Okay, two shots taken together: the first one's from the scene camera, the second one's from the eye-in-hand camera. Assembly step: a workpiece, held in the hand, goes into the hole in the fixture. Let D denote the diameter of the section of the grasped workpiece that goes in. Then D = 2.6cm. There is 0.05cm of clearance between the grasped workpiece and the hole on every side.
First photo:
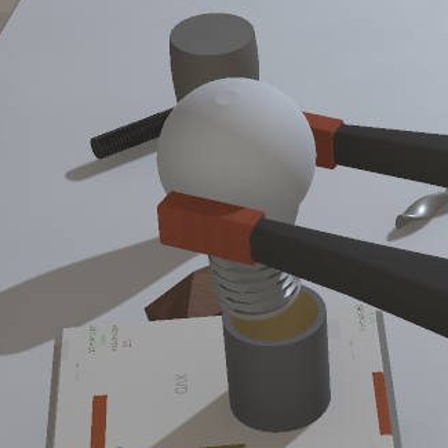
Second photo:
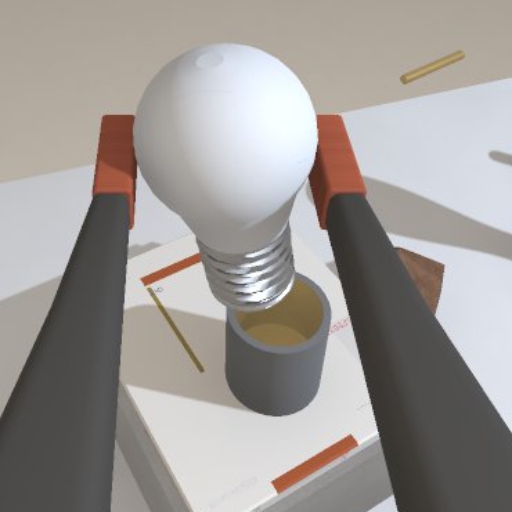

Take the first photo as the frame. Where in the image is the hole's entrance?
[274, 312]

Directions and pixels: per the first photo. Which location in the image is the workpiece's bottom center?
[258, 290]

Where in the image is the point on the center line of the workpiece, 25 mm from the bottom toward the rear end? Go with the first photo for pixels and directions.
[248, 230]

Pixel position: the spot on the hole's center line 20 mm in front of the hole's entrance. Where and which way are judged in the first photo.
[270, 260]

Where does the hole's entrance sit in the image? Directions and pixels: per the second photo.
[278, 308]

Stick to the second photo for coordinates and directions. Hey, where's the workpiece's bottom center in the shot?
[251, 277]

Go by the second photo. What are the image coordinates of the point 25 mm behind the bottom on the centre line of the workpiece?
[240, 218]

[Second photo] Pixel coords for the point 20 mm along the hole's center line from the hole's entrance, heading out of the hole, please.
[282, 264]

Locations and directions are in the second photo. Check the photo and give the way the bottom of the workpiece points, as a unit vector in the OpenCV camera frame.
[0.19, 0.75, 0.63]

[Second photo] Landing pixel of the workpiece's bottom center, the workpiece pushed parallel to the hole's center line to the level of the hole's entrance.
[249, 309]

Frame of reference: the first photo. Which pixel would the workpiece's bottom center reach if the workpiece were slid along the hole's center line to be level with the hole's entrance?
[261, 329]

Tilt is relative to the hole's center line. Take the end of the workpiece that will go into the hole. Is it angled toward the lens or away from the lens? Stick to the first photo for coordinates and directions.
Away from the lens

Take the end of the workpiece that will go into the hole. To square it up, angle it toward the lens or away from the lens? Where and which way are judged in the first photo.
Toward the lens

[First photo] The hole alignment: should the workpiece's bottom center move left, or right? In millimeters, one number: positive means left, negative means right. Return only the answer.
-4.1

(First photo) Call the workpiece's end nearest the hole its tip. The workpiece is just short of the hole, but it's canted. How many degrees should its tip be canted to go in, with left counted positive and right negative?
+3°

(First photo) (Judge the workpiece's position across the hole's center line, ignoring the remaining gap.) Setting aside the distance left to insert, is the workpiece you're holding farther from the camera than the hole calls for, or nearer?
Nearer

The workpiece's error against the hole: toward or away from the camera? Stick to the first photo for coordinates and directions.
Toward
